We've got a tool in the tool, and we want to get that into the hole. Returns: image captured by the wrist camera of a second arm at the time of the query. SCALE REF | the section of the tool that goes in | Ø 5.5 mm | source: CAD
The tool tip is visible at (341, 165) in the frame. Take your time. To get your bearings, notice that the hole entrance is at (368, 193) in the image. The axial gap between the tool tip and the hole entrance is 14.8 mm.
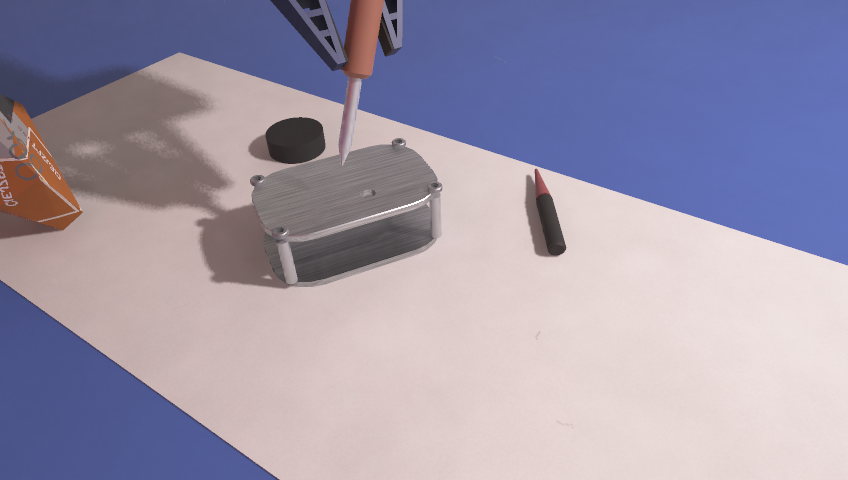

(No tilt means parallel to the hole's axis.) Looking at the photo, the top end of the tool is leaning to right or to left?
right

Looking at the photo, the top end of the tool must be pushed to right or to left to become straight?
left

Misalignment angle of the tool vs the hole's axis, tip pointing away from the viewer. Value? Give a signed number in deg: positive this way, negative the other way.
-18.1

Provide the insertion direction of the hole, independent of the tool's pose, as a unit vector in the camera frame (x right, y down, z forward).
[0.04, 0.77, 0.64]

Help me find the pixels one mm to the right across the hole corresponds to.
2.4

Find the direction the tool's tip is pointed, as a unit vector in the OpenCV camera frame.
[-0.19, 0.92, 0.33]

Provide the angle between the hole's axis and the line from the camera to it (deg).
54.7°

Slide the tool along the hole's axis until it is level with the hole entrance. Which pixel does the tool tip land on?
(346, 194)
